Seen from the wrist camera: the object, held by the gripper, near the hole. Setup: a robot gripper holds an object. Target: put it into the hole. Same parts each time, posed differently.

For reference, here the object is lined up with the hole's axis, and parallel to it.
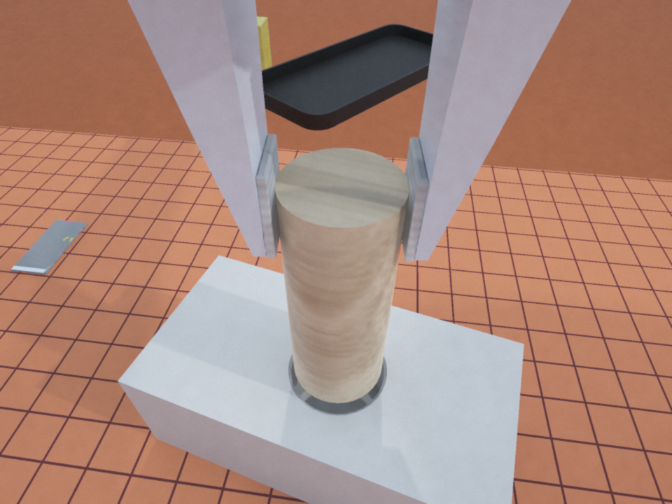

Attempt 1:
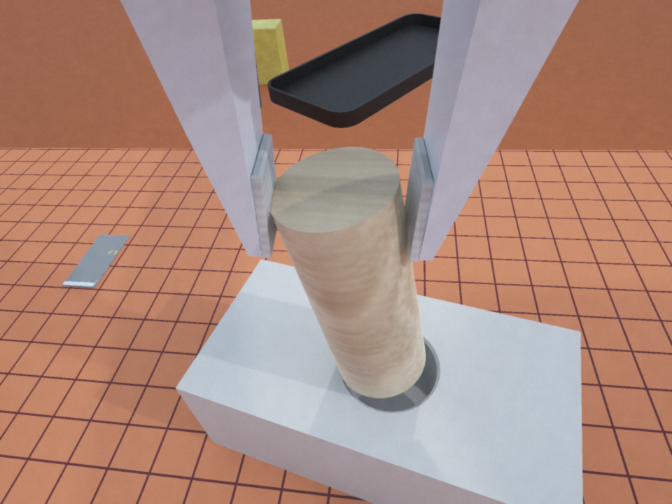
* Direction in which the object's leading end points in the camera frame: [0.22, 0.68, 0.70]

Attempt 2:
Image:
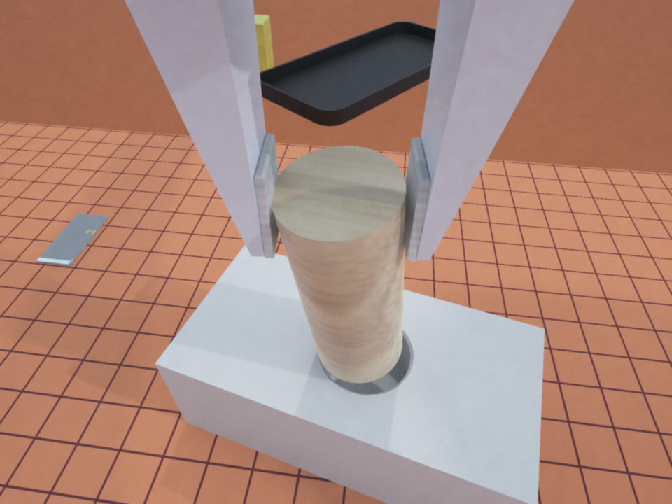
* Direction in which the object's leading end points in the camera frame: [0.10, 0.62, 0.78]

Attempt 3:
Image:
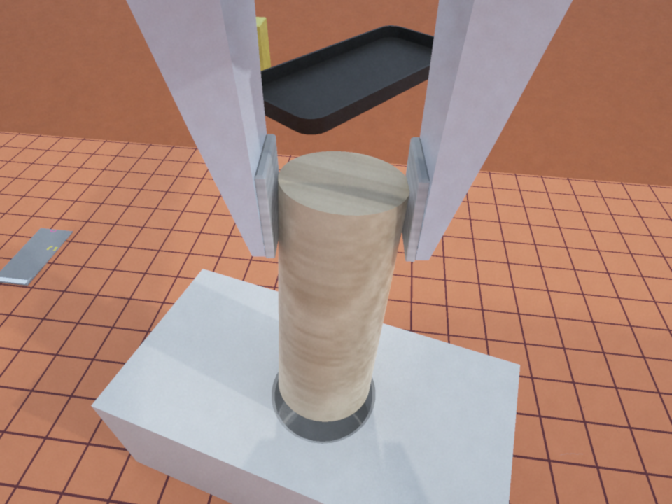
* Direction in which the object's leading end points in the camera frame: [-0.08, 0.79, 0.61]

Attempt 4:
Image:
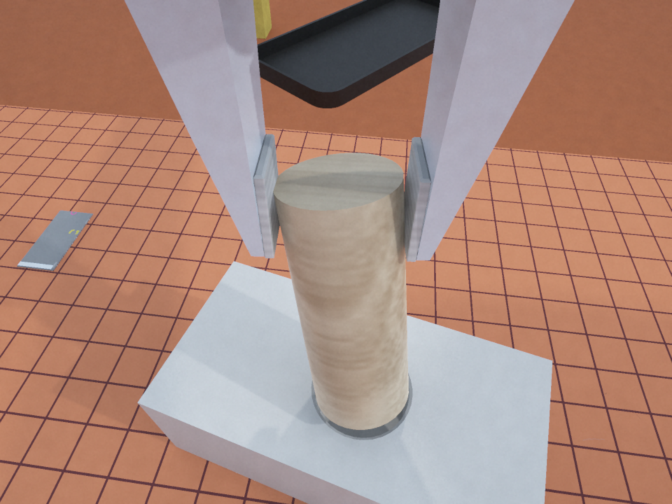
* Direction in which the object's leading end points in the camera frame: [0.11, 0.82, 0.56]

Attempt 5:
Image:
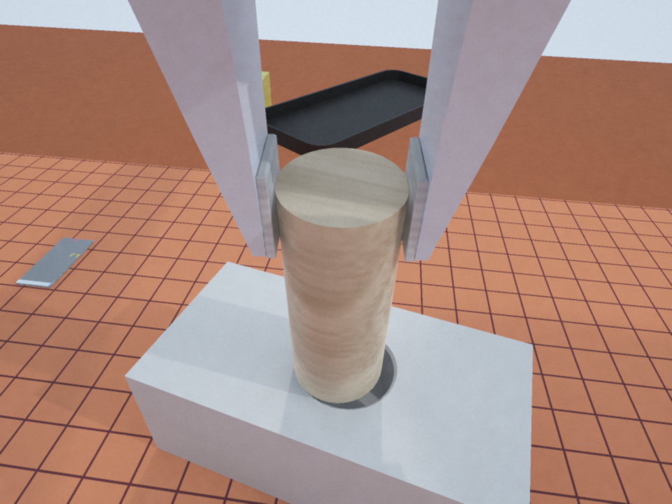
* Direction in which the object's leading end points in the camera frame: [-0.01, 0.71, 0.70]
